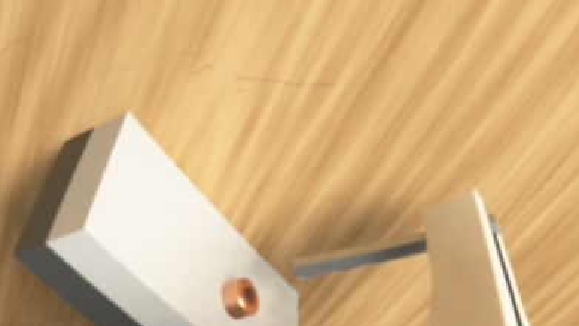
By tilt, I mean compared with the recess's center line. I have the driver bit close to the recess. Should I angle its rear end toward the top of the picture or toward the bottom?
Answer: Top
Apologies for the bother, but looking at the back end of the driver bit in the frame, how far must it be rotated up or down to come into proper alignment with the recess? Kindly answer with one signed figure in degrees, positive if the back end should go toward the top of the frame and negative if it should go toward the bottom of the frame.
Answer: +8°
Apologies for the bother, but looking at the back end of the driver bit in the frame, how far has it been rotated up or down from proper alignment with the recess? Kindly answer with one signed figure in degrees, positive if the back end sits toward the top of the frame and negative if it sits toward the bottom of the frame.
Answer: -8°
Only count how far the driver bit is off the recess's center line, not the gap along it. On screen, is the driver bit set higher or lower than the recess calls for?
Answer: higher
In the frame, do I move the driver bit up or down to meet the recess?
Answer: down
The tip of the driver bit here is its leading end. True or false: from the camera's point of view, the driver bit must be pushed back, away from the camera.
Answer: False
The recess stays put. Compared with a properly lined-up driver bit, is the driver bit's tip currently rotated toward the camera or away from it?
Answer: The tip is rotated 10° toward the camera.
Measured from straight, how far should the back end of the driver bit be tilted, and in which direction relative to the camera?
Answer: 10°, toward the camera
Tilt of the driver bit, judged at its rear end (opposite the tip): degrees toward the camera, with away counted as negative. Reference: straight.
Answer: -10°
